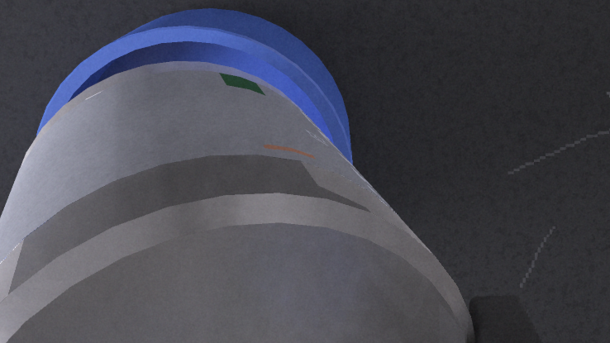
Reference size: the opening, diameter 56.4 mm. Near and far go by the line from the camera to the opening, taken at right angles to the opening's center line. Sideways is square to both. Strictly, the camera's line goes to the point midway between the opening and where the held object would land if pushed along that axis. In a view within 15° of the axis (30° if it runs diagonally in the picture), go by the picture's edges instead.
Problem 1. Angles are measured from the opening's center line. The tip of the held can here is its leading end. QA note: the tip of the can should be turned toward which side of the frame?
Right
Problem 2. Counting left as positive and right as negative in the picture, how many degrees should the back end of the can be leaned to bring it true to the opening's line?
15°
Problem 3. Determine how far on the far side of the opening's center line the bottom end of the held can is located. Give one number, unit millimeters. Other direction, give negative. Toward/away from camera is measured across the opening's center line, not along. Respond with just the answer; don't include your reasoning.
0.0
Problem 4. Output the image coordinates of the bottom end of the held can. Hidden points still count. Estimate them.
[185, 206]
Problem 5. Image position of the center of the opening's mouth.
[197, 182]
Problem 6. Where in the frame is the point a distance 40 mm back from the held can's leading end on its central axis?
[213, 333]
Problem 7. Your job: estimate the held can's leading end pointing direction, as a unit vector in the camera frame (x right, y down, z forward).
[-0.36, -0.29, 0.89]
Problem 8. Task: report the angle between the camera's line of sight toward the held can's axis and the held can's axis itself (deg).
24 degrees
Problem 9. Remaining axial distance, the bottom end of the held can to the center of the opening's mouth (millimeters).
11.6 mm
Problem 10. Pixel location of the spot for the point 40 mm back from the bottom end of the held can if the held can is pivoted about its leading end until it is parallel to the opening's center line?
[117, 341]
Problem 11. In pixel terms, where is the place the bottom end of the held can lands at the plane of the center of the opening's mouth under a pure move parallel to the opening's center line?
[197, 182]
